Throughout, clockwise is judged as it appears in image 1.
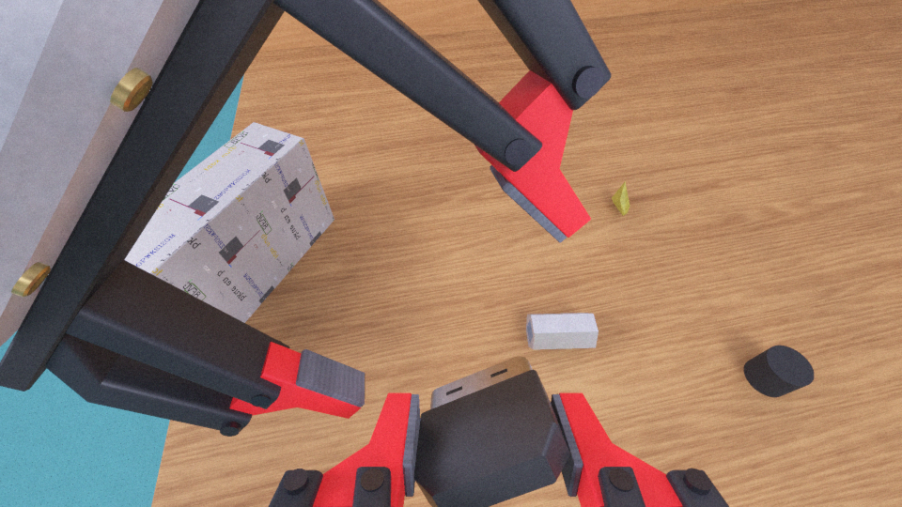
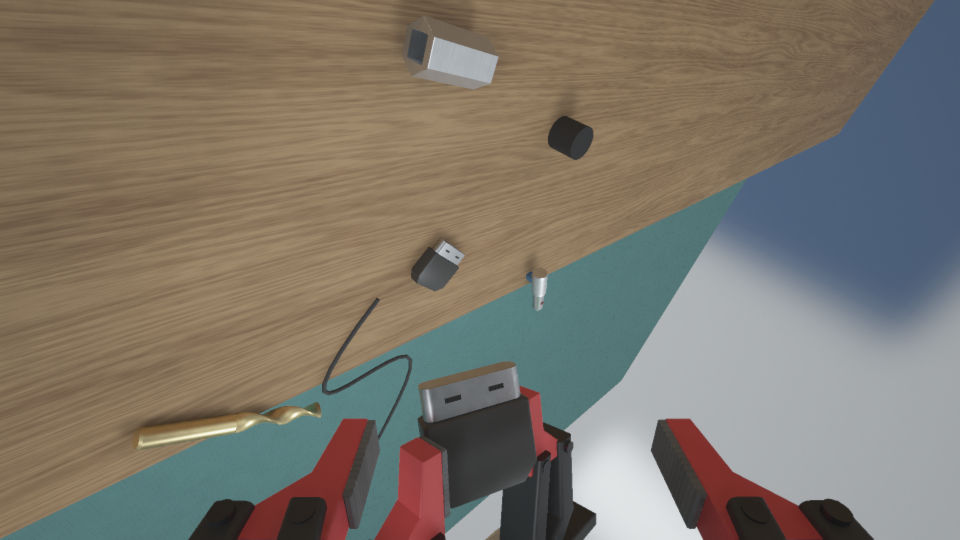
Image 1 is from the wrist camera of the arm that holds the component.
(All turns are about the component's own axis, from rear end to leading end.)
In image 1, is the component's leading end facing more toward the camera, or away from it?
away
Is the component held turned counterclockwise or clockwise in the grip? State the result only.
counterclockwise
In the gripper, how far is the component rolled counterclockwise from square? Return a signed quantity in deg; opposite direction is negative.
25
